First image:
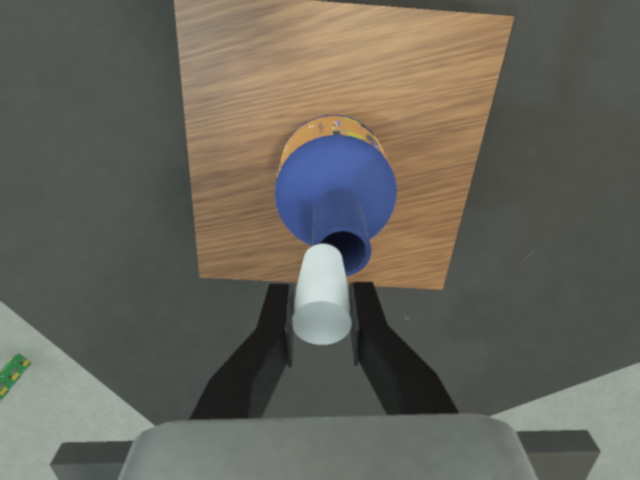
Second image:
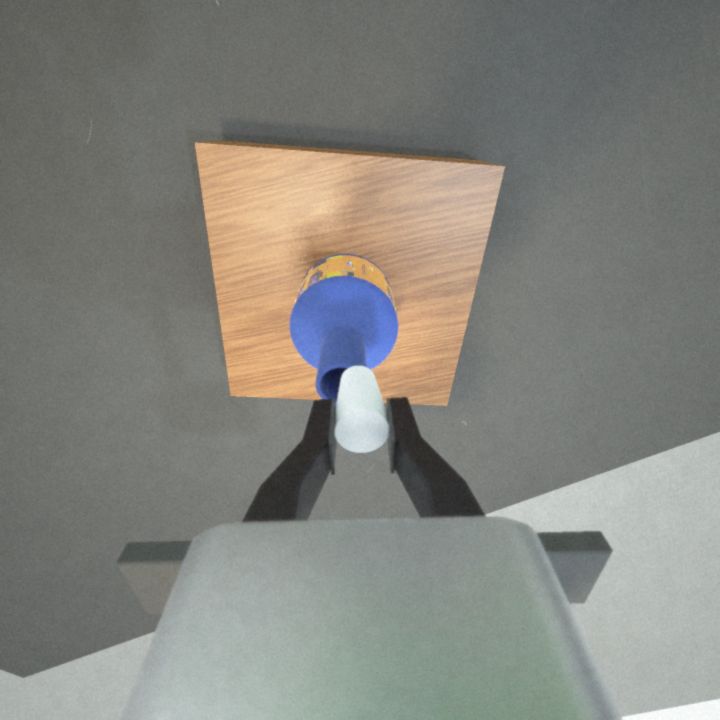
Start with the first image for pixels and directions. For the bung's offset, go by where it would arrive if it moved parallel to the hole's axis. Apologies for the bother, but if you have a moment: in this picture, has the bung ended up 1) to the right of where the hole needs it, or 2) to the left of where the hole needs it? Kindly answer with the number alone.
2
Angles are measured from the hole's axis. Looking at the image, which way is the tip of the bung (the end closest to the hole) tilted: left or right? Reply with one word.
right
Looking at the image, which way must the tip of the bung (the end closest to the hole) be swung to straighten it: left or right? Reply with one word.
left
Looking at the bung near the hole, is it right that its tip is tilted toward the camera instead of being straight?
Yes
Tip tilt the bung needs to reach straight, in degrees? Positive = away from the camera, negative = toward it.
+3°
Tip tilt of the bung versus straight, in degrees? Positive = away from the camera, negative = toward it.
-3°
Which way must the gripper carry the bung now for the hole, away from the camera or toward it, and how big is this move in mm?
Toward the camera, 3 mm.
